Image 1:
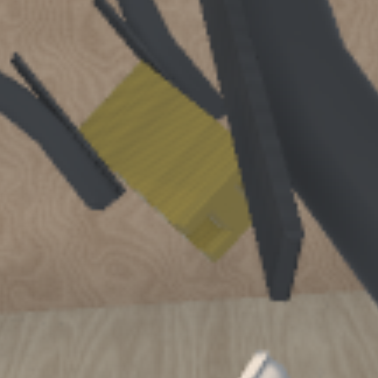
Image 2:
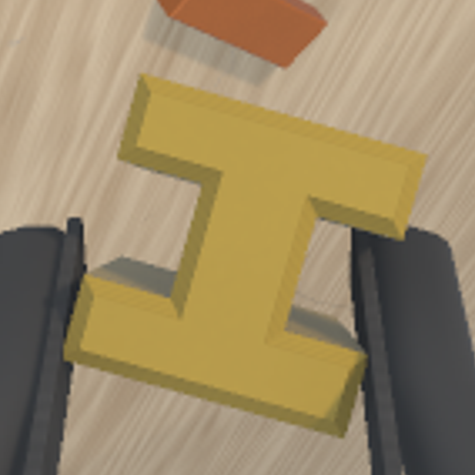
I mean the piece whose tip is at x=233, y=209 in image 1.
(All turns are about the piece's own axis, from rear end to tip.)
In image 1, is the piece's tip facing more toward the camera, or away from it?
Toward

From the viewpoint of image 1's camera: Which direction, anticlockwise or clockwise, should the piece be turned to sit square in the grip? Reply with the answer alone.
Clockwise

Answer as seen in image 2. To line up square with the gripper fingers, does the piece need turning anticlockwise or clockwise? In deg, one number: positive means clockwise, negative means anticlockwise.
-16
